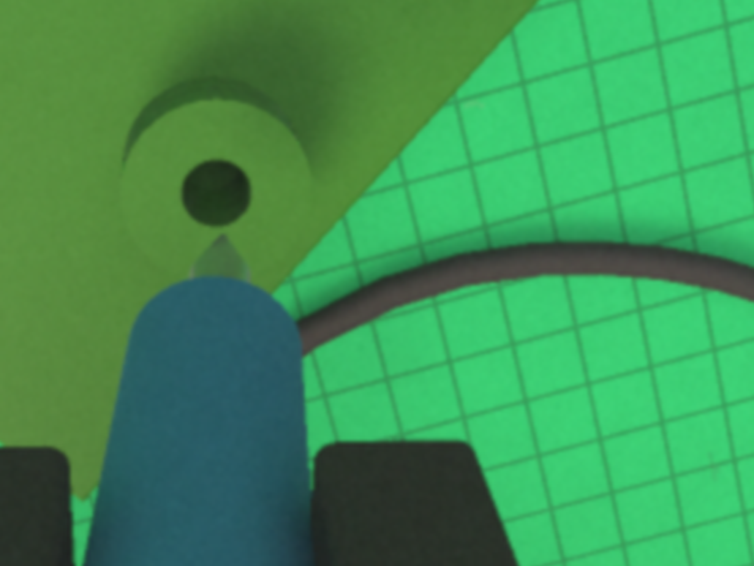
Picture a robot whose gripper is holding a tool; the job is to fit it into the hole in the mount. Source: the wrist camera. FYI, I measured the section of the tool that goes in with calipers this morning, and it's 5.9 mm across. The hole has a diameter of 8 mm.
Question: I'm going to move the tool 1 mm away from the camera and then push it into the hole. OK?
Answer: Not yet. That move goes the wrong way. Swing the tool's rear end 6 deg right and 5 deg towards the camera, pivoting on its tip. Move the tool 1 mm towards the camera. Then guide it straight in.
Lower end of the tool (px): x=222, y=237
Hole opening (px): x=216, y=193
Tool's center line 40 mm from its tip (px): x=205, y=483
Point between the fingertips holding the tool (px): x=191, y=550
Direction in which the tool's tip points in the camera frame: [0.06, -0.36, 0.93]
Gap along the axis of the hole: 10 mm
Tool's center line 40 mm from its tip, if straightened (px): x=254, y=432
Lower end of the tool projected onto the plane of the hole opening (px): x=217, y=205
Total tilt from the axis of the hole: 8 deg
